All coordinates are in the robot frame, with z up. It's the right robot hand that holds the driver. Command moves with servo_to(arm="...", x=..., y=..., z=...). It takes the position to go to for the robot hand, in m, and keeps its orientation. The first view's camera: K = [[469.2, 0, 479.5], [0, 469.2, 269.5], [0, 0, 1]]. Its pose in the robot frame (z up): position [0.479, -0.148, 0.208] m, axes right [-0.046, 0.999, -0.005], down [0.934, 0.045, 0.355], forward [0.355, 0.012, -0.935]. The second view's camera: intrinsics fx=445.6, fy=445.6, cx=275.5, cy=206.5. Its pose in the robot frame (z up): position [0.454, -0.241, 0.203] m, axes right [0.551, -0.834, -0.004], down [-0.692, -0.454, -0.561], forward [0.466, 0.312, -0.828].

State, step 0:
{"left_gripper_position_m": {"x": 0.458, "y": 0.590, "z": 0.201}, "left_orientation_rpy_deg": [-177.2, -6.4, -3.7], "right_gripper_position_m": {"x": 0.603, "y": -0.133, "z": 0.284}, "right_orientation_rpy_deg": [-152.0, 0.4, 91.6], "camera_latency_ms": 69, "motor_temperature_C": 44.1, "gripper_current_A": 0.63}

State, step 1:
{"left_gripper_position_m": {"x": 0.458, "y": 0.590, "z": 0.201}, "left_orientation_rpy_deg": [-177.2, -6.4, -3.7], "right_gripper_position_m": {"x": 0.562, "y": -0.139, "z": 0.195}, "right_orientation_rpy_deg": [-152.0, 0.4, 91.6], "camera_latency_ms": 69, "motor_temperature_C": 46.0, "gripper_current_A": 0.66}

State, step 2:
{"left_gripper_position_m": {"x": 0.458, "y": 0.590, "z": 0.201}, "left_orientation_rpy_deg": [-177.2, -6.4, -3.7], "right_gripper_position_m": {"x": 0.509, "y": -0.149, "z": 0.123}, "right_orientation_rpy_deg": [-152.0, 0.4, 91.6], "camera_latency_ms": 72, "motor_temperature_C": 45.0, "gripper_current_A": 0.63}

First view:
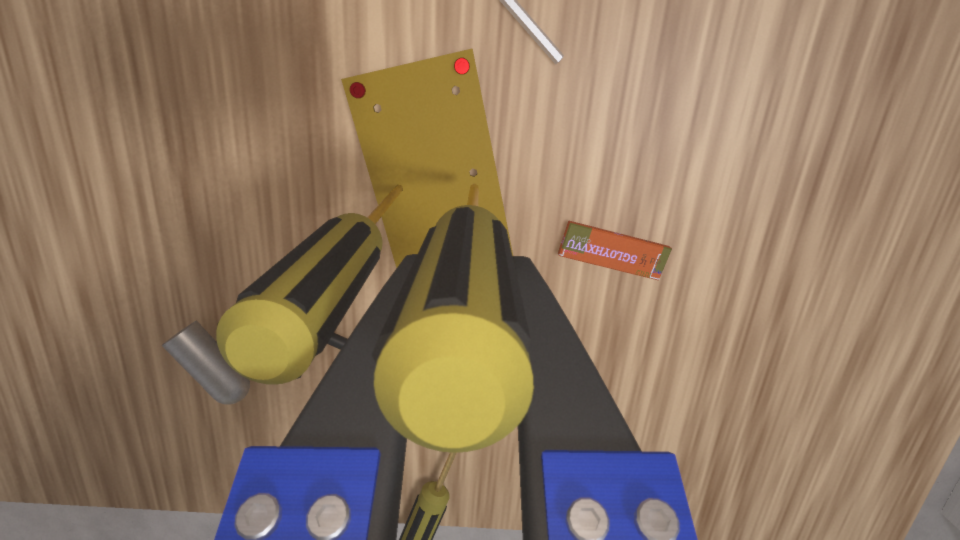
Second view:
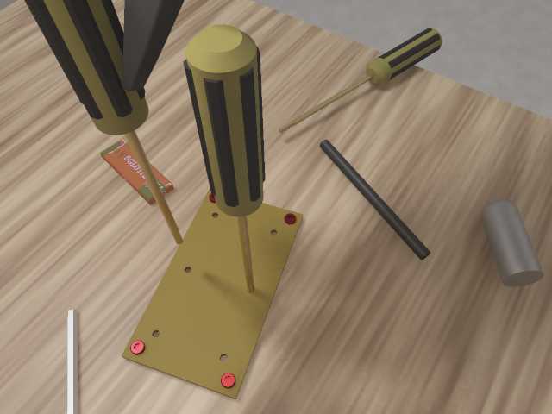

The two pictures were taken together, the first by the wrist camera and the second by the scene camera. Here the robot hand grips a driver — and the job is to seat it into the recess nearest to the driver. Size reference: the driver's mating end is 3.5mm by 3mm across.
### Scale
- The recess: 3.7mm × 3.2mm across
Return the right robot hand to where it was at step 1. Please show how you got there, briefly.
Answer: Now at {"x": 0.509, "y": -0.149, "z": 0.123}
Move by {"x": 0.053, "y": 0.010, "z": 0.072}
x: 0.509 + 0.053 = 0.562
y: -0.149 + 0.010 = -0.139
z: 0.123 + 0.072 = 0.195
So: servo_to(arm="right", x=0.562, y=-0.139, z=0.195)
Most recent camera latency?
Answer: 72 ms
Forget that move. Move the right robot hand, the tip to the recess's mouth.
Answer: servo_to(arm="right", x=0.507, y=-0.150, z=0.098)
